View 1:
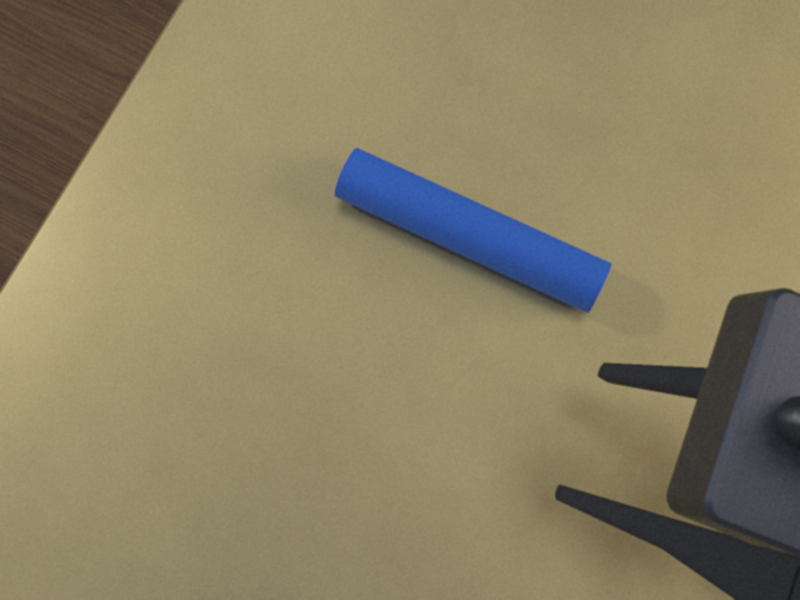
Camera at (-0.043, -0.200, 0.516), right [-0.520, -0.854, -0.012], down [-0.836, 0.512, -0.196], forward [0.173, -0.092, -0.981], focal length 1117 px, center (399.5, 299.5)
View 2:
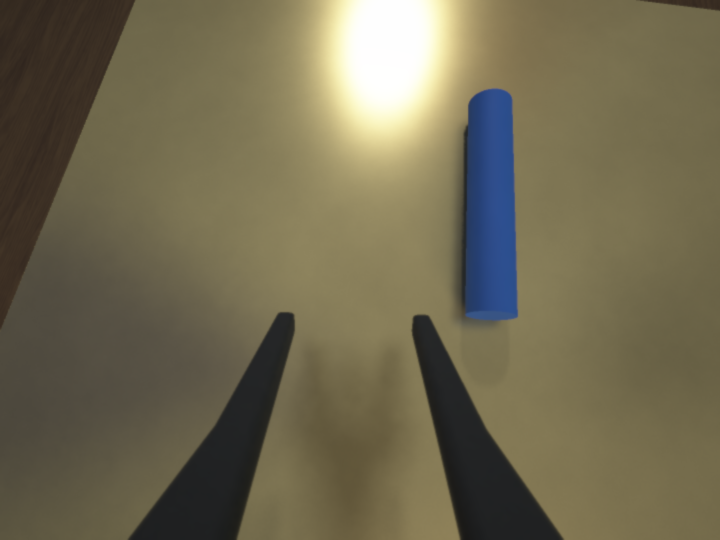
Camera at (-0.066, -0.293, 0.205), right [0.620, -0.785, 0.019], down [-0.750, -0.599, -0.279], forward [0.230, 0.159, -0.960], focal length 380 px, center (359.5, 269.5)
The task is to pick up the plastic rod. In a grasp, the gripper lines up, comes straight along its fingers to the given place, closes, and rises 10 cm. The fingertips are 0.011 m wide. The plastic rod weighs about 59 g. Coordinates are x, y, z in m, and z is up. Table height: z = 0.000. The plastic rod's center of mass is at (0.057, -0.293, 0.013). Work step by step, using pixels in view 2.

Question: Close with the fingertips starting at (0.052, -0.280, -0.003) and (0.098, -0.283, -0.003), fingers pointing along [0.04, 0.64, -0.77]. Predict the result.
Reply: Open fingertips: (457, 206) and (502, 156)
Their height above the table: -0.003 m
Way in: a finger hits the plastic rod at (508, 223).
Answer: A finger hits the plastic rod on the way in.
